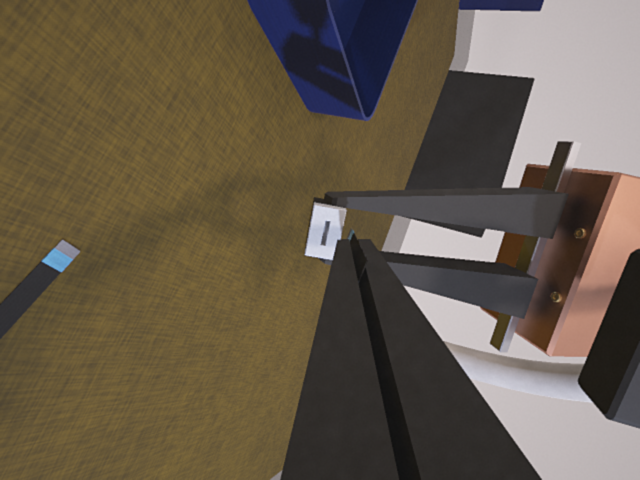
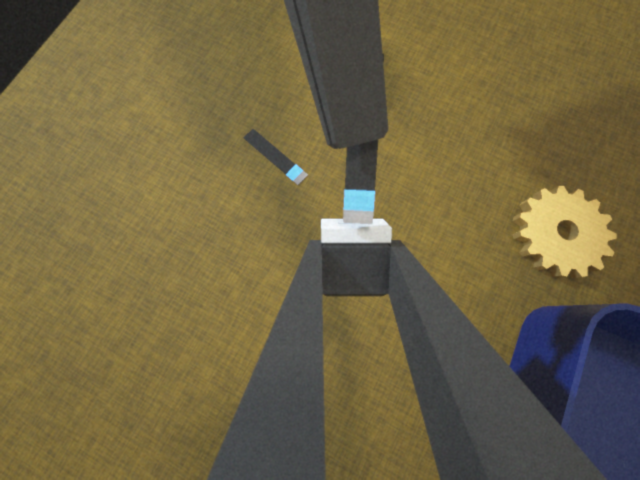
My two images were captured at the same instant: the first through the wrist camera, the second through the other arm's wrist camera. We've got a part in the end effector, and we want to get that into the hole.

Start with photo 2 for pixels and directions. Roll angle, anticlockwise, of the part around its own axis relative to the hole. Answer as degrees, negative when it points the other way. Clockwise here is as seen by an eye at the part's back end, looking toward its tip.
-10
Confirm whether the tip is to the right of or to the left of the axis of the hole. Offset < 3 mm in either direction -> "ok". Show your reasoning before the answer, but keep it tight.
Tip at (357, 223), hole at (354, 222)
Gap along the axis ≈ 1.7 mm
Pushed straight in, it lands at (357, 228)
Its miss has a component of 3.3 px to the right
Scale that way ≈ 3.16 px/mm
Offset = 3.3 / 3.16 = 1.0 mm
Answer: ok
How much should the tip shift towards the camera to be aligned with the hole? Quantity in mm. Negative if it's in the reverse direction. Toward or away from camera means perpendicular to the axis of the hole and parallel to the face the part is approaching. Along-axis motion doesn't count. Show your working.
Photo 2: tip at (357, 223), hole at (354, 222)
Photo 1: tip at (347, 237), hole at (325, 233)
Let g be the gap along the axis, d the offset away from photo 2's camera, and s the offset to the right in photo 2
s ≈ 1.0 mm
In photo 2 it looks -0.2 mm out along the axis: 0.98 g + 0.2 d = -0.2
In photo 1 it looks 8.8 mm across the axis (right is positive): -0.91 d + 0.42 s = 8.8
Solving: g = 1.7 mm, d = -9.2 mm
Answer: -9.2
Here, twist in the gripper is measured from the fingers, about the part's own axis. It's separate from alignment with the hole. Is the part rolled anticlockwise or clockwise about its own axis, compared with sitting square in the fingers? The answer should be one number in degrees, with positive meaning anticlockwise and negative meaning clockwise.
-21
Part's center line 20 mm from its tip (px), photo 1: (352, 250)
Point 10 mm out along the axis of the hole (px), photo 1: (326, 239)
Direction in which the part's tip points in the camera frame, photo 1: [0.00, -0.20, 0.98]
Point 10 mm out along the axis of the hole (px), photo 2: (355, 192)
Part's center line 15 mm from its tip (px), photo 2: (360, 173)
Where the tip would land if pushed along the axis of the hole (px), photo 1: (347, 236)
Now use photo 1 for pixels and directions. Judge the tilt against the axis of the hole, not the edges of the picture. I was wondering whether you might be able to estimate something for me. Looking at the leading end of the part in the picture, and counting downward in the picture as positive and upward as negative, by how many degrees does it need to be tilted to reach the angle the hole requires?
-2°
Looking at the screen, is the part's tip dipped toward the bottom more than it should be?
Yes
